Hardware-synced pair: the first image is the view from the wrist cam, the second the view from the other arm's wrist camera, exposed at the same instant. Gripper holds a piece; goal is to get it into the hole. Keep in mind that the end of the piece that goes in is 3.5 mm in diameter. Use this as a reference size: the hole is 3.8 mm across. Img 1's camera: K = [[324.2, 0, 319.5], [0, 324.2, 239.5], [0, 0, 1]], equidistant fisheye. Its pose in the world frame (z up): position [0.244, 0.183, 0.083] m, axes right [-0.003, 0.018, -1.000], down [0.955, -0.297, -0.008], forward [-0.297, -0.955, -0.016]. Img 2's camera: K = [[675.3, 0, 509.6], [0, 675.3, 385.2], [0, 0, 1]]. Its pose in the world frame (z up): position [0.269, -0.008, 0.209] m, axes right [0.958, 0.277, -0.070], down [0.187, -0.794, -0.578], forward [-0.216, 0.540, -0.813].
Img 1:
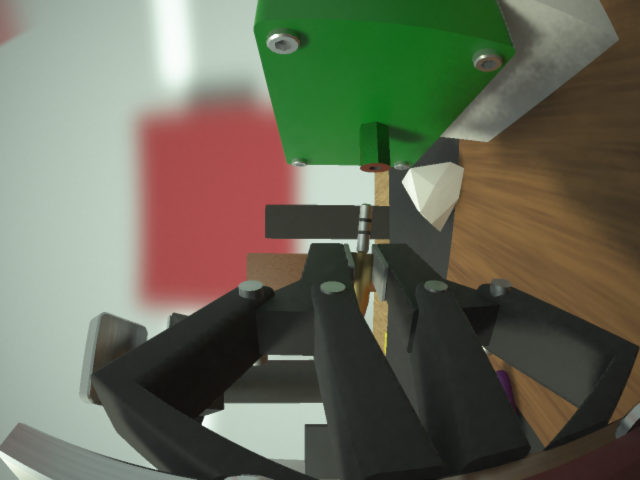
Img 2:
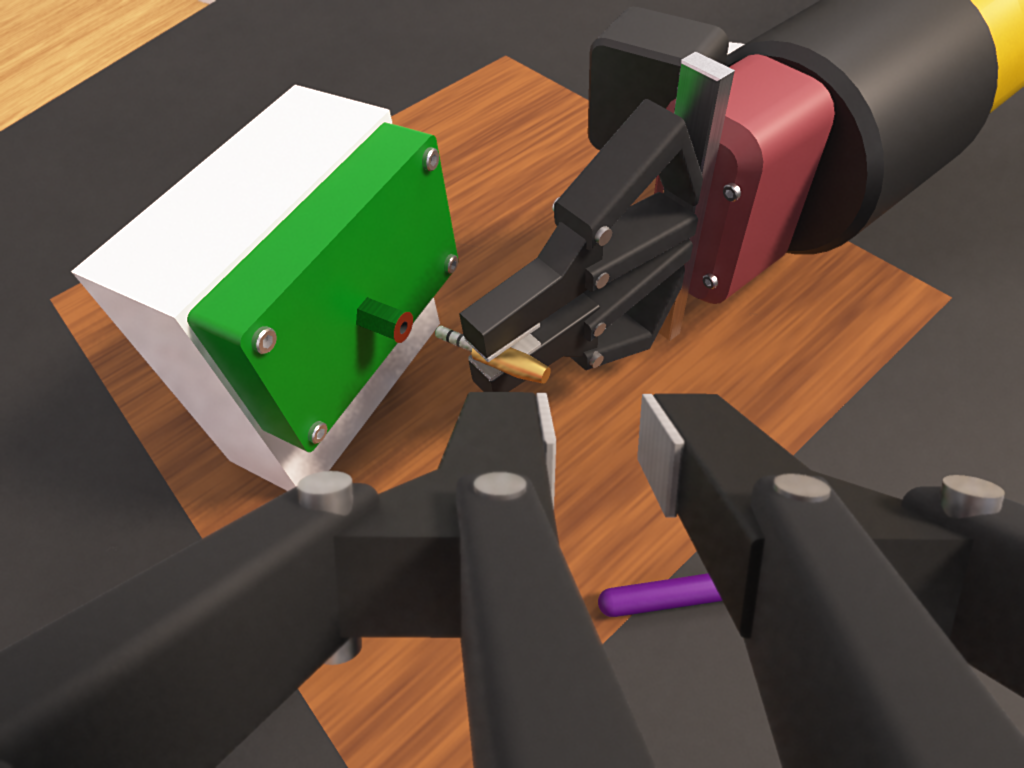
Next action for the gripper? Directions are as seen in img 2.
Swing the piece's tail end 7° to the far side, pivoting on its leading end. Shift the piece 3 mm toward the bottom of the picture and 2 mm to the far side. Then guide it straight in.
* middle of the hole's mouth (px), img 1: [375, 168]
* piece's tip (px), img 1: [366, 204]
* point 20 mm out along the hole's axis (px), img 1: [376, 234]
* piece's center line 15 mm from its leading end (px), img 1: [361, 256]
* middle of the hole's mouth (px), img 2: [403, 327]
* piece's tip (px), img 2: [437, 331]
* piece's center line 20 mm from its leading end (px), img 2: [497, 355]
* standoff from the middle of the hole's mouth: 11 mm
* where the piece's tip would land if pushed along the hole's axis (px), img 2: [403, 317]
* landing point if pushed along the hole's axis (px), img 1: [365, 166]

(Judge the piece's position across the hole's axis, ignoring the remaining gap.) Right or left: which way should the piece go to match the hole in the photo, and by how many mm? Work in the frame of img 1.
Right, 3 mm

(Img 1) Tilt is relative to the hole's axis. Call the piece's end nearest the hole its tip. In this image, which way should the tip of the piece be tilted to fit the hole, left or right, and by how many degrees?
Left, 6 degrees

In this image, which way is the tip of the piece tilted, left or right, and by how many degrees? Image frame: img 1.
Right, 6 degrees
